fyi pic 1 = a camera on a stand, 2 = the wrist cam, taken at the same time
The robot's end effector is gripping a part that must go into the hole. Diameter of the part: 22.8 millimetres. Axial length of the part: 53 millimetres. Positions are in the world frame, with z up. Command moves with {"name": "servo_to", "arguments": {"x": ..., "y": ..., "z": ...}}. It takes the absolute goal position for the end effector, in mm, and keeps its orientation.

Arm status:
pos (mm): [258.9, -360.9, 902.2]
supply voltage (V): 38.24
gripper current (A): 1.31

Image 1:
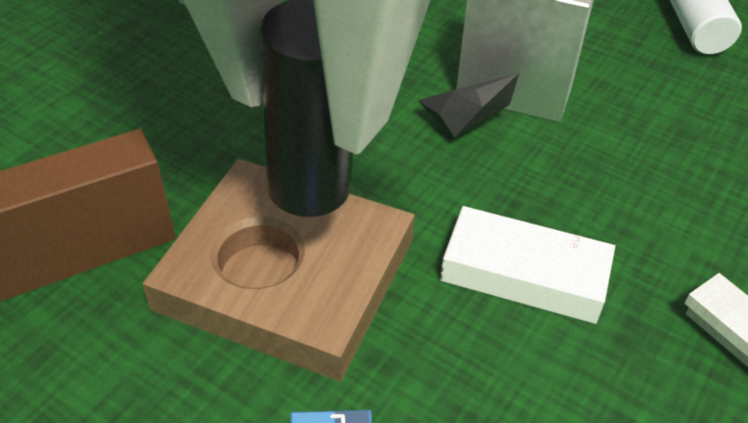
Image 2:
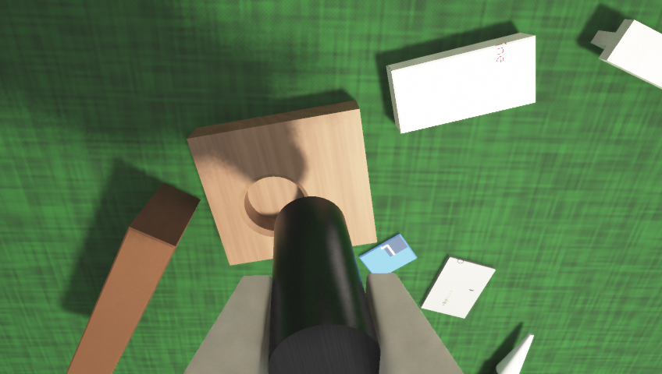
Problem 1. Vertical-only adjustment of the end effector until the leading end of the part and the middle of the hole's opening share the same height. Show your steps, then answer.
Now at [258.9, -360.9, 902.2]
Move by [0.0, 0.0, -29.5]
x: 258.9 + 0.0 = 258.9
y: -360.9 + 0.0 = -360.9
z: 902.2 - 29.5 = 872.7
Final answer: {"name": "servo_to", "arguments": {"x": 258.9, "y": -360.9, "z": 872.7}}
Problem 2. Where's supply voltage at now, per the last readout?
38.24 V
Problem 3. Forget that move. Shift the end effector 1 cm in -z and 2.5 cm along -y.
{"name": "servo_to", "arguments": {"x": 258.9, "y": -385.9, "z": 892.2}}
